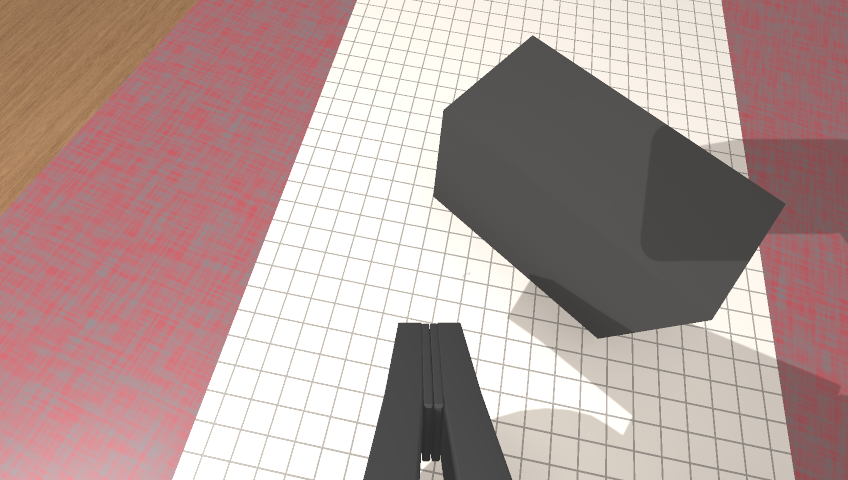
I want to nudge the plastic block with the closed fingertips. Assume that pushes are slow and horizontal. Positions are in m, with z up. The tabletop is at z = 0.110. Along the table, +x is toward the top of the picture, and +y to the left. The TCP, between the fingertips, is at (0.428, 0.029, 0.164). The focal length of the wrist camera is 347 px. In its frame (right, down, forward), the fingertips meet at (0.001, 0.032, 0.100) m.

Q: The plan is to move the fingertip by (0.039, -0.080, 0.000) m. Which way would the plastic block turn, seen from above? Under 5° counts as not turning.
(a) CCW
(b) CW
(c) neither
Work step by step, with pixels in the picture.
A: The push goes from (428, 349) to (667, 227).
In the picture, it goes mostly right.
The center of mass is at (567, 199). Projected to the push's height, it's at (594, 169).
The push's line passes below the center of mass.
Pushing right, below the center of mass, turns it counterclockwise.
Answer: a
